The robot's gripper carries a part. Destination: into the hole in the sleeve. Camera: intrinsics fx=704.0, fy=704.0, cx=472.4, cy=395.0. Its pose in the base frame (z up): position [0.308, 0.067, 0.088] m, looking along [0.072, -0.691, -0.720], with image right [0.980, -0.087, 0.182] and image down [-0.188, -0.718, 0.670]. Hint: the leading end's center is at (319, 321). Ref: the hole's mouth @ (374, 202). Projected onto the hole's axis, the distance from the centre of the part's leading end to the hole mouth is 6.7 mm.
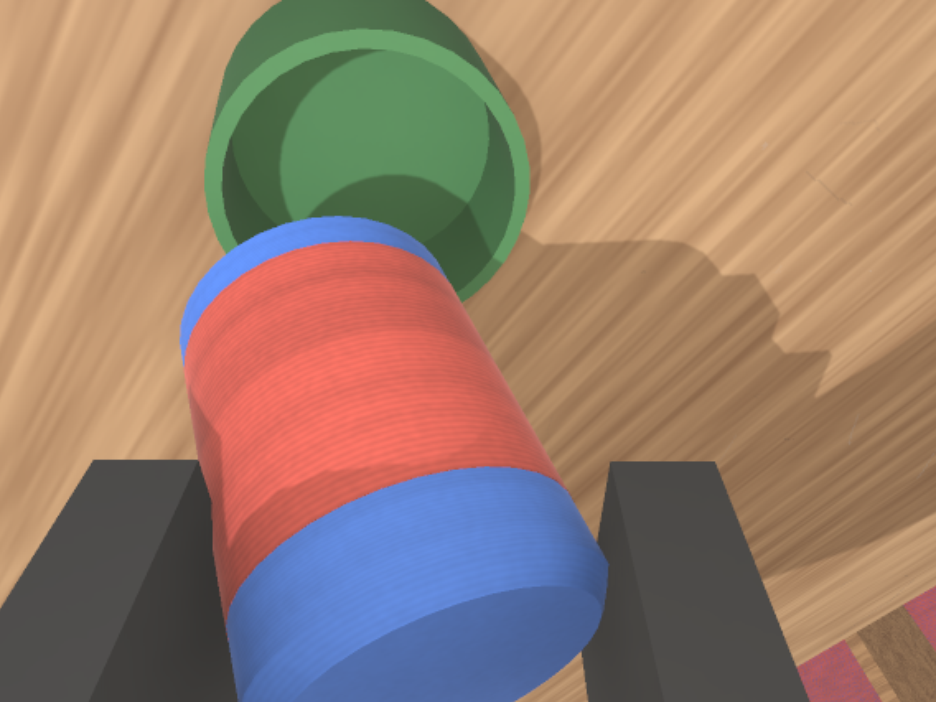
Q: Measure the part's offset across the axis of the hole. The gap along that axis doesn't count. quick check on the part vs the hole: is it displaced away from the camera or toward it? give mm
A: away from the camera, 10 mm
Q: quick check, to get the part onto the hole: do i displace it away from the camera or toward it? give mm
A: toward the camera, 10 mm
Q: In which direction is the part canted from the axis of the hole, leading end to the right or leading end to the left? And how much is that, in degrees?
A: left, 11°
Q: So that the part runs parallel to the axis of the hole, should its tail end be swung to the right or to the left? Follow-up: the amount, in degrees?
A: left, 11°
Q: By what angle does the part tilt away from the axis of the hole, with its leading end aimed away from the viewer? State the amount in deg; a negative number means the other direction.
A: -5
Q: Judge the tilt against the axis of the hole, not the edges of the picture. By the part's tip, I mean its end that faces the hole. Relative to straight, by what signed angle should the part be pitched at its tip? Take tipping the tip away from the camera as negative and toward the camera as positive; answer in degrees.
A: -5°
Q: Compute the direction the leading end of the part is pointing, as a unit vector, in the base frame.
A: [-0.18, 0.11, -0.98]
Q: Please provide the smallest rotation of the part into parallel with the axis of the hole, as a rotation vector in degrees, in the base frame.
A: [-6, -10, 0]
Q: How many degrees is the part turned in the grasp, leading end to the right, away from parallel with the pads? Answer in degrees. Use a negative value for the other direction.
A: -21
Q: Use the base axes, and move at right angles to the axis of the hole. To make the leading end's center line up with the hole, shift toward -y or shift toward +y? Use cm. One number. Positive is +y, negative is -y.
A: 0.9
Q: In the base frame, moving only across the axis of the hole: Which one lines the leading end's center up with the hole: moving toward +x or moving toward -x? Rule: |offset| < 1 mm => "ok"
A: +x
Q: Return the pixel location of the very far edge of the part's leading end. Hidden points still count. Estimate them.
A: (329, 398)
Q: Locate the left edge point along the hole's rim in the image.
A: (224, 210)
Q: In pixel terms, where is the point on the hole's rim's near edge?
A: (364, 48)
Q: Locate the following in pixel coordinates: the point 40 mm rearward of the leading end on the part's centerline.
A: (443, 664)
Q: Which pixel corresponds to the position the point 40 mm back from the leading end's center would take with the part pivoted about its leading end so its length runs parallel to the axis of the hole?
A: (334, 670)
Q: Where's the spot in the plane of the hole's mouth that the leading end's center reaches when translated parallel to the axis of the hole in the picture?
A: (318, 287)
